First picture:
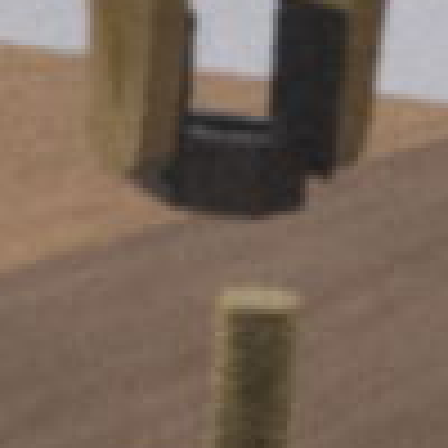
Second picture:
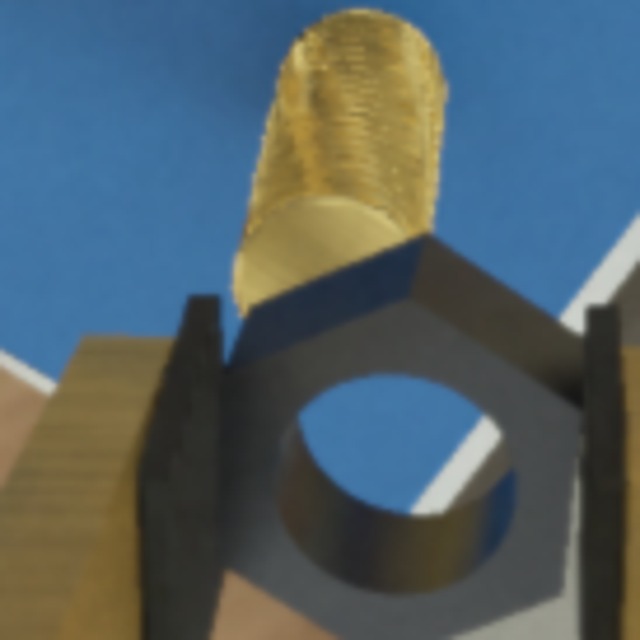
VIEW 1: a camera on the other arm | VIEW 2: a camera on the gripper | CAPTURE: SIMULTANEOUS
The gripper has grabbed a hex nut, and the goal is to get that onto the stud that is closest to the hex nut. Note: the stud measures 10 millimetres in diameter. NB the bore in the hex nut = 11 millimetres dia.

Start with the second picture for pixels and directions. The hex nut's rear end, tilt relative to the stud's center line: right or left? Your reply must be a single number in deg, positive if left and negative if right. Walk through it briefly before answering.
Leading end at [413, 409]
10 mm back along its center line: [391, 502]
If it were straight, that would be at [403, 509]
The difference has a component of 13.3 px left
At about 22.57 px/mm, that's 13.3 / 22.57 = 0.6 mm
Its rear end leans asin(0.6 / 10) = 3° that way, so its leading end points right
Answer: 3
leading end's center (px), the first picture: [220, 200]
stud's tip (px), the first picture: [259, 297]
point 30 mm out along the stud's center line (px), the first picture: [273, 30]
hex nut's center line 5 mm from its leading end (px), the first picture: [225, 156]
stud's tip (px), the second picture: [329, 287]
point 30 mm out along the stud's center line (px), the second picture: [279, 581]
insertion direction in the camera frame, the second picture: [-0.03, -0.44, 0.90]
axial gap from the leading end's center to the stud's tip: 11.0 mm
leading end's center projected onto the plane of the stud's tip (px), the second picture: [422, 314]
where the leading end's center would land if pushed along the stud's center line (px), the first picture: [215, 297]
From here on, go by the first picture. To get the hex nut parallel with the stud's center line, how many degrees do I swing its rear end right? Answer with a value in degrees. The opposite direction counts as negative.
-4
